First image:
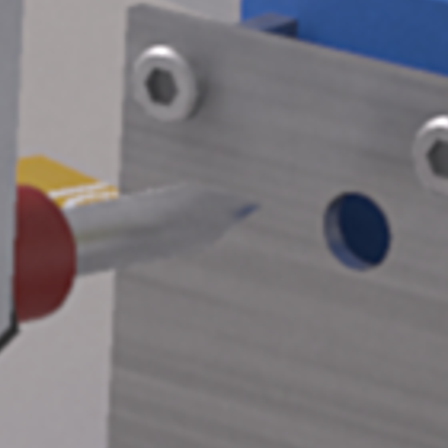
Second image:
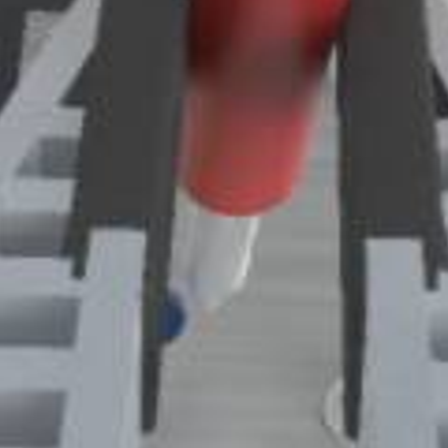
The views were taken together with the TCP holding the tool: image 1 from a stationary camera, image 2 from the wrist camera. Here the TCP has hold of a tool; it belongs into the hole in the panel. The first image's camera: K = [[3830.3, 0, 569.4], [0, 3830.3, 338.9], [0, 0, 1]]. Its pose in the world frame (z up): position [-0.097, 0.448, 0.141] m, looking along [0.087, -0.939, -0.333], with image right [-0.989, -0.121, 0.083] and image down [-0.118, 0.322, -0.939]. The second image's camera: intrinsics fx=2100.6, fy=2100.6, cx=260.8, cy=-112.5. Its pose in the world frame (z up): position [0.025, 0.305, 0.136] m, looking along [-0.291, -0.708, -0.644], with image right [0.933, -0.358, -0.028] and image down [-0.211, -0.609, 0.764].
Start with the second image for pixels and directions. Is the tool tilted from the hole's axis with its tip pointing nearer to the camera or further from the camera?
Further
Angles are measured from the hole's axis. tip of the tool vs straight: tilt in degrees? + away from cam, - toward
+4.8°
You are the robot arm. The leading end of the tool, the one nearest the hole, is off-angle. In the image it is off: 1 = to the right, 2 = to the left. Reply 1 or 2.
2
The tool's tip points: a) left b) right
a
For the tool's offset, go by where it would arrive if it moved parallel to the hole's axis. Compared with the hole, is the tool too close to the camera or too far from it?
Too close
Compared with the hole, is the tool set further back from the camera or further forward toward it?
Further forward
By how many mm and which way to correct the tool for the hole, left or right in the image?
5.2 mm left
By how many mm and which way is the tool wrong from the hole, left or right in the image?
5.2 mm right
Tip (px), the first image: [257, 204]
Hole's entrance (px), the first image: [356, 231]
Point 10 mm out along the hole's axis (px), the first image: [289, 259]
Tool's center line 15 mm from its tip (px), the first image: [141, 228]
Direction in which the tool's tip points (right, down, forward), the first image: [0.55, -0.15, 0.82]
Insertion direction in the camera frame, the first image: [0.51, -0.25, 0.82]
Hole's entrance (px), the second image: [149, 315]
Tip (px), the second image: [206, 307]
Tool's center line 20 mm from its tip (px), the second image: [226, 207]
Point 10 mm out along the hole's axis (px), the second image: [149, 261]
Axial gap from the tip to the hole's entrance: 7.2 mm
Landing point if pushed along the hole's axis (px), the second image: [204, 345]
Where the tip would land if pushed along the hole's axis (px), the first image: [306, 185]
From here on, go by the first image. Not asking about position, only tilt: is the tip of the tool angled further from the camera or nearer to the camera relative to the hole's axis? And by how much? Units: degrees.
0.5° nearer
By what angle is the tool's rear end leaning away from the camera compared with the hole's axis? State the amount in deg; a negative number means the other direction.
0.5
